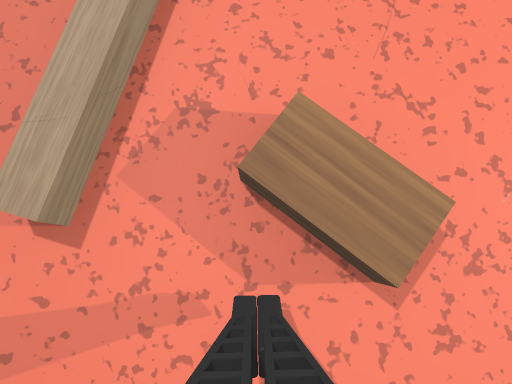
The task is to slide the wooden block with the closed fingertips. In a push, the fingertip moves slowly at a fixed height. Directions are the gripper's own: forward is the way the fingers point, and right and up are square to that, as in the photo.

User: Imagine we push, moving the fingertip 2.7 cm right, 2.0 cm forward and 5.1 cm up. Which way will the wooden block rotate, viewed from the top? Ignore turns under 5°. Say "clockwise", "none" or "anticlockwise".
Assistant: clockwise

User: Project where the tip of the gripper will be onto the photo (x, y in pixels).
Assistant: (318, 169)

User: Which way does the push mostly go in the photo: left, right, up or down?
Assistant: up

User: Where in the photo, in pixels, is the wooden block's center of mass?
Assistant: (337, 190)

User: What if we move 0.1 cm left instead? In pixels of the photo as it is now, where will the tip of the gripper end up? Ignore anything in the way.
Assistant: (255, 306)

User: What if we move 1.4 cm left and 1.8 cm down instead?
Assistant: (221, 348)

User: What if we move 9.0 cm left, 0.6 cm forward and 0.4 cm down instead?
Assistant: (39, 311)

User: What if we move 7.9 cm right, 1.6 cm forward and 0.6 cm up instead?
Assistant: (436, 270)
